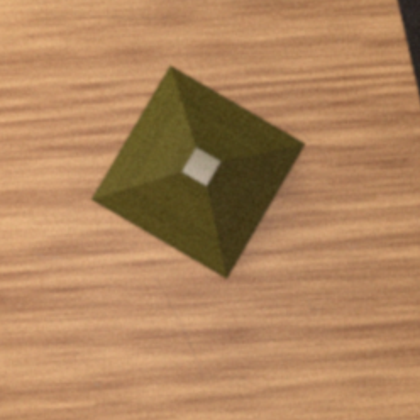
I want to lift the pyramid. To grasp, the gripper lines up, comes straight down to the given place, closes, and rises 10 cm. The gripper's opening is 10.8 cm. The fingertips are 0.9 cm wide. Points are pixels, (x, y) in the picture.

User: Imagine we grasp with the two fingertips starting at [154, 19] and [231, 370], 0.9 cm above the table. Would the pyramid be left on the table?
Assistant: Yes.
